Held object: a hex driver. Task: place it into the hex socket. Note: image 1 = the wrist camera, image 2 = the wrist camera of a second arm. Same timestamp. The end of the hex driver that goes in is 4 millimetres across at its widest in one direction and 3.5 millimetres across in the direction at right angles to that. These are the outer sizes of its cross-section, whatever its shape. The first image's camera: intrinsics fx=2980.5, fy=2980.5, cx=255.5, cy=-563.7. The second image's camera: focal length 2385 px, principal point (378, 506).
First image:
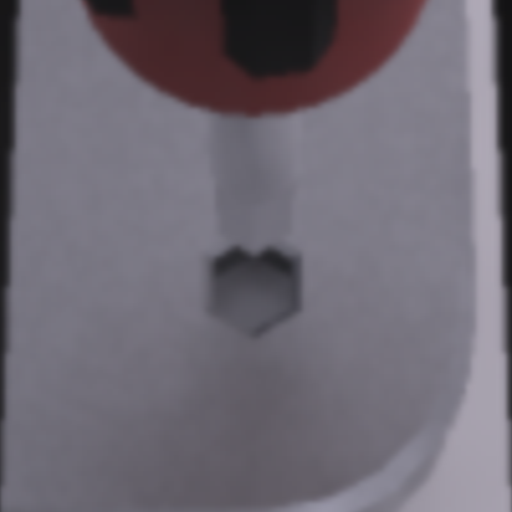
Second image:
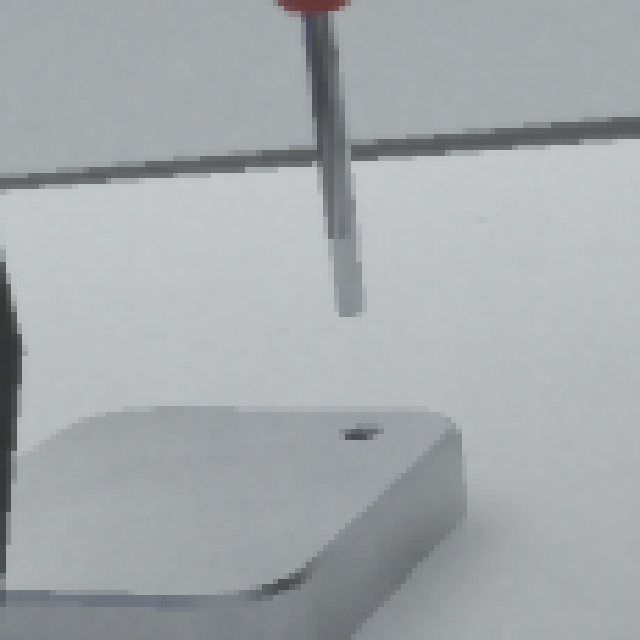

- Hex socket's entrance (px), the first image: (252, 281)
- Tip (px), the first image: (254, 213)
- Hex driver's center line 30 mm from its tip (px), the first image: (254, 22)
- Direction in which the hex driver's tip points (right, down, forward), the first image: [0.00, 0.47, 0.88]
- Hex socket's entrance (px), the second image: (362, 432)
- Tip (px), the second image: (351, 313)
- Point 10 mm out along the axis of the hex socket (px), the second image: (353, 356)
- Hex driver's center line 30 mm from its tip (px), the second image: (324, 71)
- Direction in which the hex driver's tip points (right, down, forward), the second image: [0.10, 0.94, 0.31]
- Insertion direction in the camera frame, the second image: [0.11, 0.94, 0.32]
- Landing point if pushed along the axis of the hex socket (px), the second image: (364, 432)
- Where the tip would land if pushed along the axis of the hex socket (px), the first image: (255, 286)

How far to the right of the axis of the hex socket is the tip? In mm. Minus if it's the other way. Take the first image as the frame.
0
